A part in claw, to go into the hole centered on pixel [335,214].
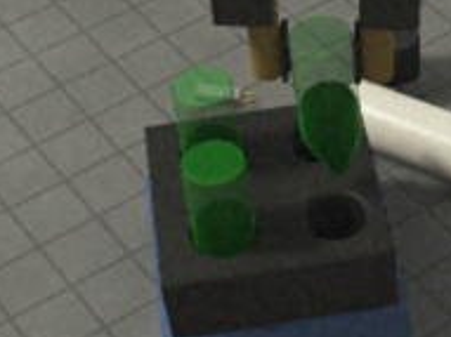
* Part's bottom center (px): (338, 171)
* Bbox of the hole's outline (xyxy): [304, 191, 366, 237]
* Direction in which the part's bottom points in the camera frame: [0.08, 0.67, 0.74]
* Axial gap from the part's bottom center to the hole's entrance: 9 mm
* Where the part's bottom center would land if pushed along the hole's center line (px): (340, 185)
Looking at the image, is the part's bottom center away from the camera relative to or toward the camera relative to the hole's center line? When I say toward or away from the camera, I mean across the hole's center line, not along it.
Away
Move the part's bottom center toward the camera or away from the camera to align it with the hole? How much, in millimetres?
17 mm toward
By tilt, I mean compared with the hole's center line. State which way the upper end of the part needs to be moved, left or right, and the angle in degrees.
Right, 2.5 degrees
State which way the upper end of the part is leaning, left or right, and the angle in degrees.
Left, 2.5 degrees
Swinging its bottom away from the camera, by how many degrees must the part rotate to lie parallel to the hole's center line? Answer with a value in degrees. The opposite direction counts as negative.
1.2
